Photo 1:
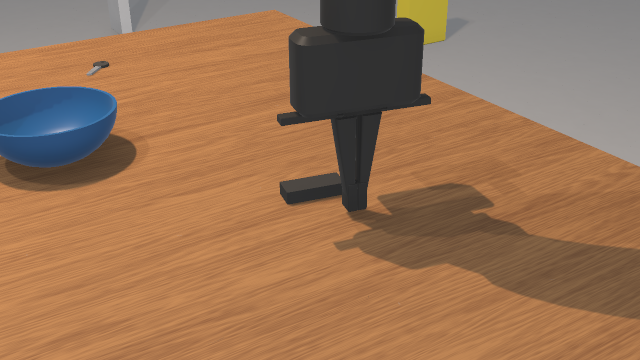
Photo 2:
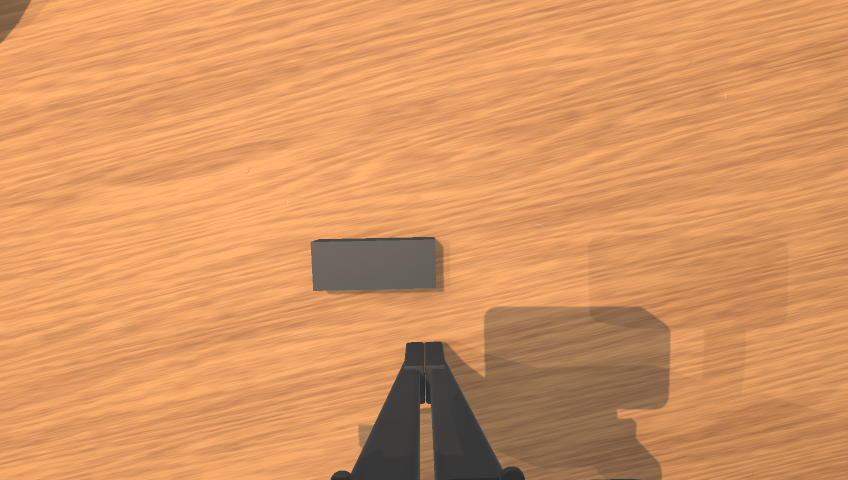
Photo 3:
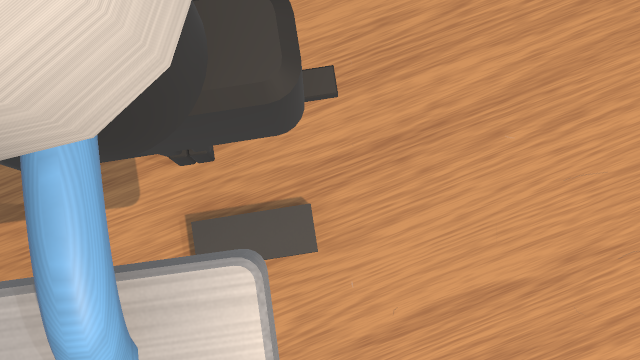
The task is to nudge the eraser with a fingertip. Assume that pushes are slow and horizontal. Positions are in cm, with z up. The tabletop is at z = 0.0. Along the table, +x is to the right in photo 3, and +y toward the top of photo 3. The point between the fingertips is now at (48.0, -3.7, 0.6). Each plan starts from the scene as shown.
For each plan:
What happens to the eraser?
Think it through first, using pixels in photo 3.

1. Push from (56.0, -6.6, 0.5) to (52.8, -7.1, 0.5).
Center of mass: (255, 237)
Path: (383, 215) to (307, 228)
The line of the push goes through the center of mass.
That leaves almost no lever to turn it.
Answer: It slides along with almost no turn.

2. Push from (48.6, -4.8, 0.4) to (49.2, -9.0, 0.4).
Center of mass: (255, 237)
Path: (209, 174) to (223, 272)
Looking along the push, its line passes 1.6 cm right of the center of mass.
Pushing on the right turns it counterclockwise.
Answer: It slides, and turns counterclockwise by about 55° (seen from above).

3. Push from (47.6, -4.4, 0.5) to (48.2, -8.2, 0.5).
Center of mass: (255, 237)
Path: (187, 164) to (200, 254)
Looking along the push, its line passes 2.4 cm right of the center of mass.
Pushing on the right turns it counterclockwise.
Answer: It slides, and turns counterclockwise by about 35° (seen from above).

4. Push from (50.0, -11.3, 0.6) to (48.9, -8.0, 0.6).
Center of mass: (255, 237)
Path: (240, 327) to (215, 250)
Looking along the push, its line passes 1.8 cm left of the center of mass.
Pushing on the left turns it clockwise.
Answer: It slides, and turns clockwise by about 30° (seen from above).

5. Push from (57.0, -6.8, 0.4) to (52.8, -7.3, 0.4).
Center of mass: (255, 237)
Path: (405, 221) to (307, 232)
The line of the push goes through the center of mass.
That leaves almost no lever to turn it.
Answer: It slides along with almost no turn.

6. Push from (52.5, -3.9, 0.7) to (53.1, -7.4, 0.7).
Center of mass: (255, 237)
Path: (301, 151) to (314, 233)
Looking along the push, its line passes 2.5 cm left of the center of mass.
Pushing on the left turns it clockwise.
Answer: It slides, and turns clockwise by about 35° (seen from above).
